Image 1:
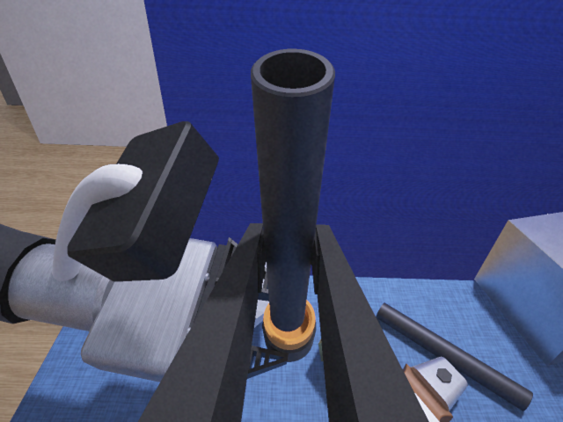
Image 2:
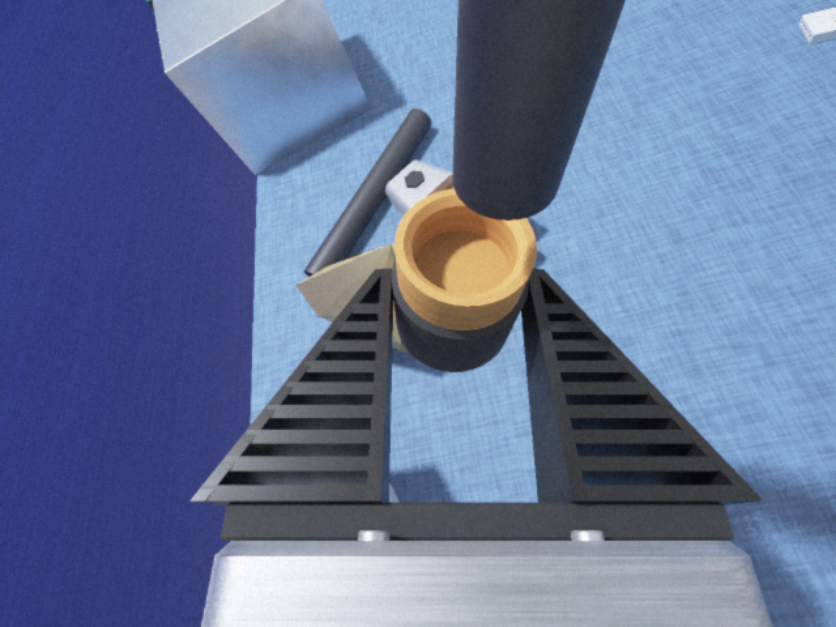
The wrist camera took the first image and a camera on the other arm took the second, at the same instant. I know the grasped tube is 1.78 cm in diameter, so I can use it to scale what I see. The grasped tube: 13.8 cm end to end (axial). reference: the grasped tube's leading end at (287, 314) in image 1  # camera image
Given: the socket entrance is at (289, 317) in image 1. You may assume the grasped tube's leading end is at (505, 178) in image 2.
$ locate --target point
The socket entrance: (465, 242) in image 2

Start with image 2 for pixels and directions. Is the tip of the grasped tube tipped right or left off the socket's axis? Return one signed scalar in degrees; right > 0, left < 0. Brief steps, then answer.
Tip at (505, 178)
20 mm back along its center line: (526, 64)
If it were straight, that would be at (534, 64)
The difference has a component of 7.3 px left
At about 7.99 px/mm, that's 7.3 / 7.99 = 0.9 mm
Its tail end leans asin(0.9 / 20) = 3° that way, so its tip points right
So: 3
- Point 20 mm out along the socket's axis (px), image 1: (289, 305)
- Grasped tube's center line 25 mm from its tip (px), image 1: (287, 294)
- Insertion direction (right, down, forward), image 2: [0.00, 0.44, 0.90]
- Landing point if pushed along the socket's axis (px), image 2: (488, 244)
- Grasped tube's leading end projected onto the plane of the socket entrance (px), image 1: (287, 325)
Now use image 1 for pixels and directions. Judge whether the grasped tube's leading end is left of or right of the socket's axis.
Left
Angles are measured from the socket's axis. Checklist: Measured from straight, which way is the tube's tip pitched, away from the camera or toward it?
The tip is pitched 3° toward the camera.
